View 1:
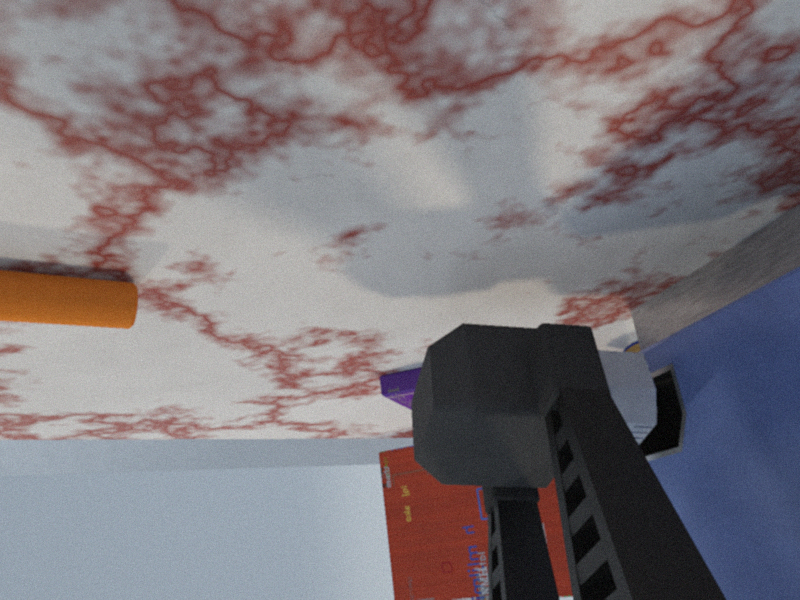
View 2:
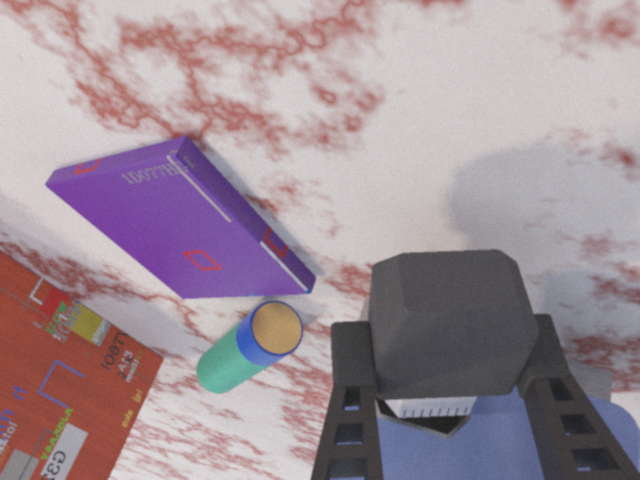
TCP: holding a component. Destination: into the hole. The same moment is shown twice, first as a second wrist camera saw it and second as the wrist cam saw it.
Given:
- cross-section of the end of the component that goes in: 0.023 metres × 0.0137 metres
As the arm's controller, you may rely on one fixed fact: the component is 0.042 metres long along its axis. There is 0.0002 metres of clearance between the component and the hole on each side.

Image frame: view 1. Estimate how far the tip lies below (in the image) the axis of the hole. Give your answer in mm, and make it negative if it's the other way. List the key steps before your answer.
Tip at [629, 415], hole at [643, 419]
Gap along the axis ≈ 4.0 mm
Pushed straight in, it lands at [646, 413]
Its miss has a component of 5.4 px up in the image
Scale that way ≈ 5.06 px/mm
Offset = 5.4 / 5.06 = 1.1 mm
=> -1.1
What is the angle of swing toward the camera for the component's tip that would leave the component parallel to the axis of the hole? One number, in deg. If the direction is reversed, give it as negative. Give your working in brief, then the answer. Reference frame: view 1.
If it were straight, the component would be seen about 55° from end-on
It's seen about 63° from end-on
Its rear end leans 63 - 55 = 8° away from the camera, so its tip points toward the camera
=> -8
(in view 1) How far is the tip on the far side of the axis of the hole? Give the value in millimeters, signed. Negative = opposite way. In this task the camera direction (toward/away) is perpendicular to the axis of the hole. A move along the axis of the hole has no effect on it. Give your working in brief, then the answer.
View 1: tip at [629, 415], hole at [643, 419]
View 2: tip at [429, 389], hole at [419, 396]
Let g be the gap along the axis, d the offset away from view 1's camera, and s the offset downward in view 1
s ≈ -1.1 mm
In view 1 it looks 2.6 mm out along the axis: 0.81 g + 0.59 d = 2.6
In view 2 it looks 0.9 mm across the axis (right is positive): -0.99 d + 0.14 s = 0.9
Solving: g = 4.0 mm, d = -1.1 mm
=> -1.1
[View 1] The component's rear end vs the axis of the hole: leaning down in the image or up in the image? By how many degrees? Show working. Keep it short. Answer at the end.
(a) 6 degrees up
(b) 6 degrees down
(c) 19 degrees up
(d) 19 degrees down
Tip at [629, 415]
30 mm back along its center line: [483, 407]
If it were straight, that would be at [492, 424]
The difference has a component of 17.7 px up in the image
At about 5.35 px/mm, that's 17.7 / 5.35 = 3.3 mm
Its rear end leans asin(3.3 / 30) = 6° that way, so its tip points down in the image
=> a
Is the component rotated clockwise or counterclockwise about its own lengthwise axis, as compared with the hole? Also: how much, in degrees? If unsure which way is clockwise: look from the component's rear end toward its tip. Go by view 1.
Counterclockwise, 19 degrees
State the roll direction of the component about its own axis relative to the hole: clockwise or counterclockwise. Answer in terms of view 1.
Counterclockwise
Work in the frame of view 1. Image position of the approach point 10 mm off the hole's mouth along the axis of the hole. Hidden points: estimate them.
[601, 422]
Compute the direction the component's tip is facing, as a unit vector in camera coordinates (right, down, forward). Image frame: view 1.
[0.99, 0.07, 0.14]
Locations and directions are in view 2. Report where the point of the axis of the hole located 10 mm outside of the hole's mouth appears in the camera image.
[428, 382]
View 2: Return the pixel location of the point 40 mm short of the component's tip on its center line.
[454, 286]
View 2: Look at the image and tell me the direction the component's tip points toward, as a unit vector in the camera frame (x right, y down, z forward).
[0.01, 0.66, 0.75]
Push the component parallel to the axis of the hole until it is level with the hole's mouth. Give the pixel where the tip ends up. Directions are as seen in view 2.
[425, 394]
